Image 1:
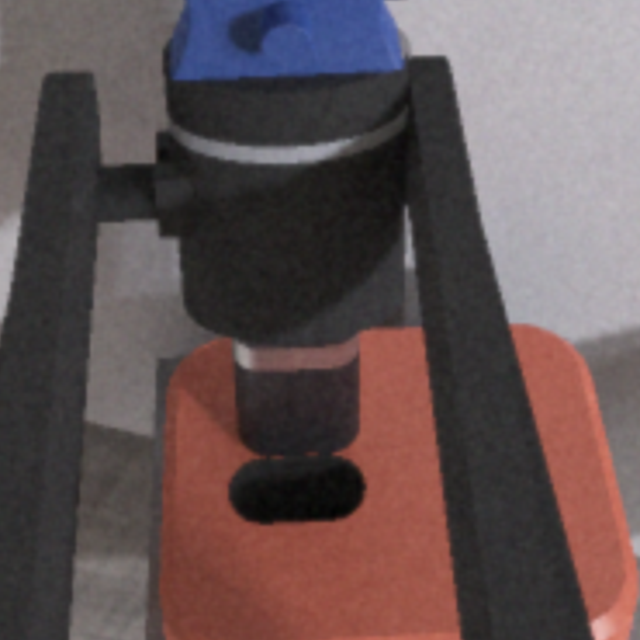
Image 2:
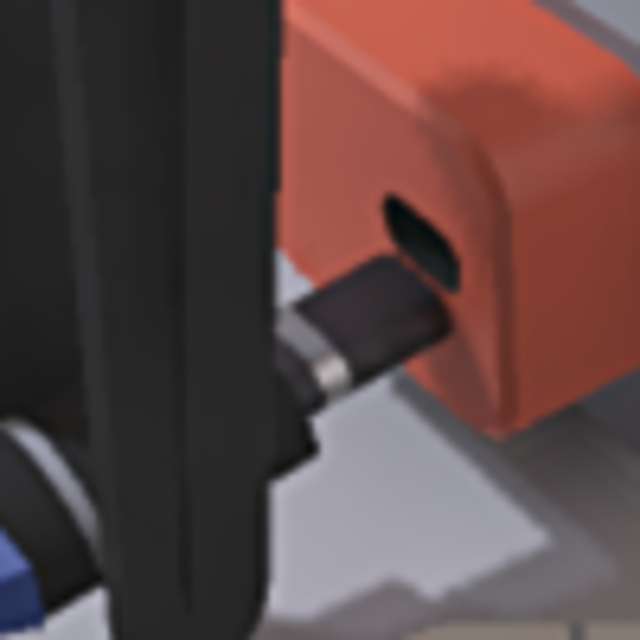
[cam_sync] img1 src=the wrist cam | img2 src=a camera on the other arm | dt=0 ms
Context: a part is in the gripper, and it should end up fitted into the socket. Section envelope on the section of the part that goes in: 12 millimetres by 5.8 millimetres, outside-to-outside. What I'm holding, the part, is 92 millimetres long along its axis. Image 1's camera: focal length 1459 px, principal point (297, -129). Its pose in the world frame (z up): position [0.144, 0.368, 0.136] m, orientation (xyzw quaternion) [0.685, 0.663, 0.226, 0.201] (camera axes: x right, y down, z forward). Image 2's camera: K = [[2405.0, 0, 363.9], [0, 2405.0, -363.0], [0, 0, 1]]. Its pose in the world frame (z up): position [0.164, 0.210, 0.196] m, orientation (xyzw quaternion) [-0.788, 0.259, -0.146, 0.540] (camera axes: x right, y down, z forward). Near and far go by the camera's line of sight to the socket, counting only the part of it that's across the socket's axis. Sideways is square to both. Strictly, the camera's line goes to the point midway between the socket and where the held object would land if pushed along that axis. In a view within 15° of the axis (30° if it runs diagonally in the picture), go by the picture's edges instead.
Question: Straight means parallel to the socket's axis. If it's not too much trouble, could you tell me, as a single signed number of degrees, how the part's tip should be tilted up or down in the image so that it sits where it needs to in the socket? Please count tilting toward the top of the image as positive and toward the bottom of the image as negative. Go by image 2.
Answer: -4°
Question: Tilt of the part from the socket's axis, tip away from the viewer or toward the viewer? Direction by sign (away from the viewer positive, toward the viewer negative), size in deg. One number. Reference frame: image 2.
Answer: -3
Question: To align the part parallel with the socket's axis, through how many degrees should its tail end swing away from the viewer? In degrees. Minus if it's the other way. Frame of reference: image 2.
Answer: -3
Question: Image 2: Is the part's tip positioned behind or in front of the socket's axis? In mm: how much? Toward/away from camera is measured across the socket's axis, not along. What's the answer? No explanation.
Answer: 4 mm behind
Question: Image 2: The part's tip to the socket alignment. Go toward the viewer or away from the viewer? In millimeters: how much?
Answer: 4 mm toward
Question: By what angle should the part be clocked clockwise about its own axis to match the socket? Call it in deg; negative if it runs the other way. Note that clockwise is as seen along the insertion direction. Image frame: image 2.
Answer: 0
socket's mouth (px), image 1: (297, 488)
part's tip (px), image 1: (298, 431)
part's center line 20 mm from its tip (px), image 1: (293, 283)
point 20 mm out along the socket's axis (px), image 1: (292, 356)
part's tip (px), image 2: (417, 292)
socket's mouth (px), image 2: (421, 242)
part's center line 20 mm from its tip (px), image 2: (244, 392)
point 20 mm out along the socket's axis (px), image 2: (243, 325)
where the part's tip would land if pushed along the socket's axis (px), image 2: (420, 290)
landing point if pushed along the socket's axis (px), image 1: (299, 433)
